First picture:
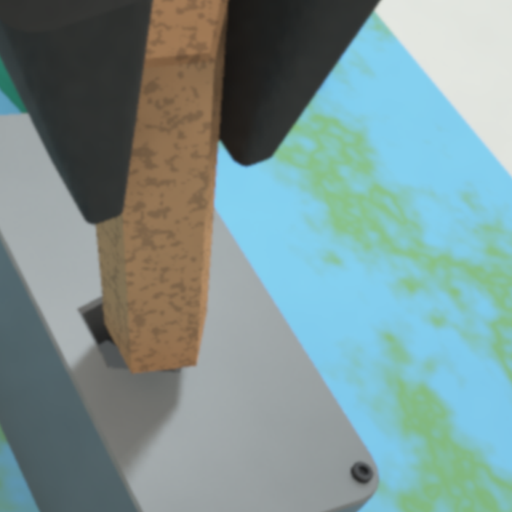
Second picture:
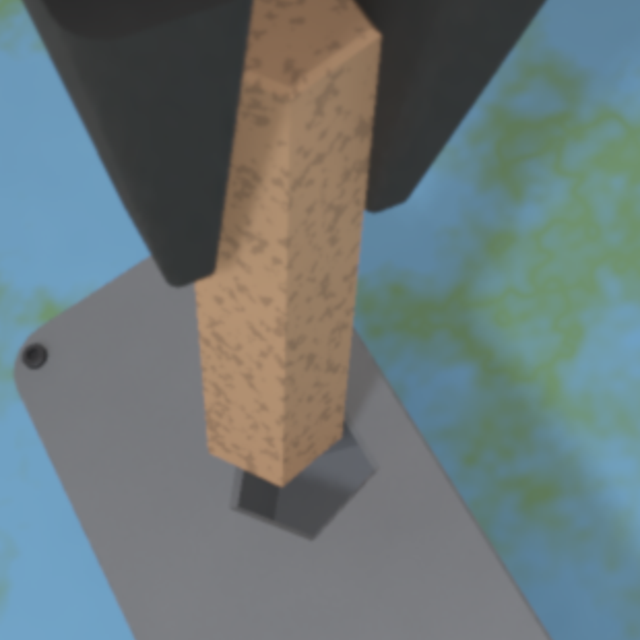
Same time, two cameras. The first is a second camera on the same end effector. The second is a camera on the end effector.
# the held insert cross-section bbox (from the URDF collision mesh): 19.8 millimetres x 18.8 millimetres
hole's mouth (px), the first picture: [137, 329]
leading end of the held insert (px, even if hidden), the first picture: [158, 334]
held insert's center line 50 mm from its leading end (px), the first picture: [156, 149]
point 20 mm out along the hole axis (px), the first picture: [168, 259]
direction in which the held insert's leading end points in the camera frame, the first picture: [0.00, 0.45, 0.89]
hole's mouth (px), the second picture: [299, 465]
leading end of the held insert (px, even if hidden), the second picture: [272, 429]
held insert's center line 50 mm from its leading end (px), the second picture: [273, 191]
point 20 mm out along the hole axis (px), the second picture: [258, 410]
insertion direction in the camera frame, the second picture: [0.30, 0.30, 0.91]
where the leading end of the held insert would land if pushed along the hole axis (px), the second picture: [281, 441]
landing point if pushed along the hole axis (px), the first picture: [151, 348]

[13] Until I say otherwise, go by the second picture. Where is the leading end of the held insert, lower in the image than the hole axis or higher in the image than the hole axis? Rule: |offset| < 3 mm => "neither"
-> higher

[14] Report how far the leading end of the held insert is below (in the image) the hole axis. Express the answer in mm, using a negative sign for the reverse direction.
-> -4.3

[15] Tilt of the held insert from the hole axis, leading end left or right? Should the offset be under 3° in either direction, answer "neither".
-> left

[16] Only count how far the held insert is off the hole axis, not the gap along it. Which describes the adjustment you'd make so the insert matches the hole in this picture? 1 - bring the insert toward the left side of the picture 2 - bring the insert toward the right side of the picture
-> 2

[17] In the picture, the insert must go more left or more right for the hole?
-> More right

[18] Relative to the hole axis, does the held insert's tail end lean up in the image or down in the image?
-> up

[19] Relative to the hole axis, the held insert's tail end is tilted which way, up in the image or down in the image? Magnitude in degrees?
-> up, 8°

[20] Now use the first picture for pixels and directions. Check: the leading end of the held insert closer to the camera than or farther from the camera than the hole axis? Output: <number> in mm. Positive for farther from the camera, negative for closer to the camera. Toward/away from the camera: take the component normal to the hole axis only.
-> -3.2

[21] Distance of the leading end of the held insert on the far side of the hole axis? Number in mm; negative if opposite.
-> -3.2
